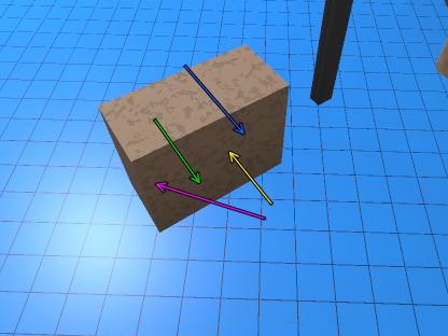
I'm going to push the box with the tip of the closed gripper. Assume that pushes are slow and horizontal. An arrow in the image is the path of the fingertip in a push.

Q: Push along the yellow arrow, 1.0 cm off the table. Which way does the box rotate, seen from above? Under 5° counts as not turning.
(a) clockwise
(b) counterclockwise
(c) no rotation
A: b
